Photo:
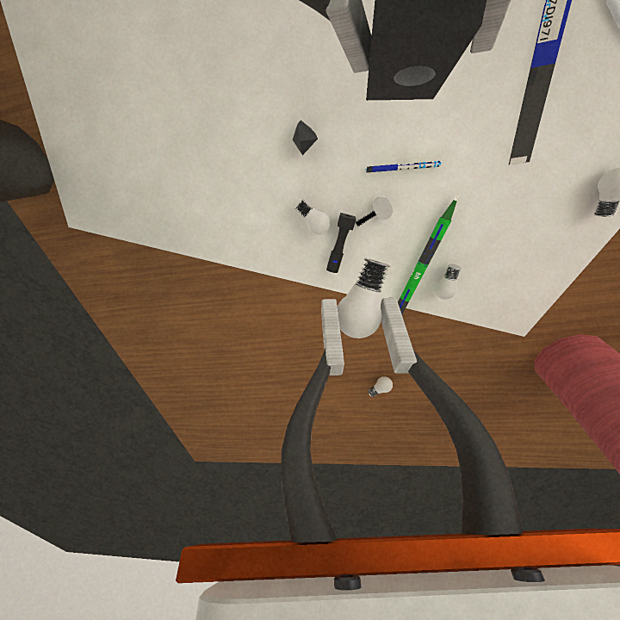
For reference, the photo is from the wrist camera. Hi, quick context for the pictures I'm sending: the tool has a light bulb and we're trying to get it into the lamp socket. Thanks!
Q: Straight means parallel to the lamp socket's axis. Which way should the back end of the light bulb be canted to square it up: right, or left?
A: It should be canted right.

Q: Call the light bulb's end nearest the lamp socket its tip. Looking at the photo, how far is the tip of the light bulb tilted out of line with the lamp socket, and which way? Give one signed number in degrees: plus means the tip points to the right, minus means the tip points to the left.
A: 12°

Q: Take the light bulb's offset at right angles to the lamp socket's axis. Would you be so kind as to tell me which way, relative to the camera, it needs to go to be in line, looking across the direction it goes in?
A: Toward the camera

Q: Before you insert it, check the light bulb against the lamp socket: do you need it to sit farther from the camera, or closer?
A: Closer

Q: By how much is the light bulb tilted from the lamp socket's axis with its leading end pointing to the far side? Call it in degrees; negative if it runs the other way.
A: 8

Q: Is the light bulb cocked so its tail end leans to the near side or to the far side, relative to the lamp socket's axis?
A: Near side

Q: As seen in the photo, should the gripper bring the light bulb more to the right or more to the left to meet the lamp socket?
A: It should bring it more to the right.

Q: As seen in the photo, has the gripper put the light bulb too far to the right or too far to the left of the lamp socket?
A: It has put it too far to the left.
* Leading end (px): (377, 261)
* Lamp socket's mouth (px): (414, 76)
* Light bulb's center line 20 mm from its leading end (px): (361, 305)
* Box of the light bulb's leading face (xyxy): [364, 257, 390, 265]
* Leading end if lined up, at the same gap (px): (387, 262)
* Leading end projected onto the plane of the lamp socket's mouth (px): (401, 79)
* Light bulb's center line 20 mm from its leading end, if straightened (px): (371, 305)
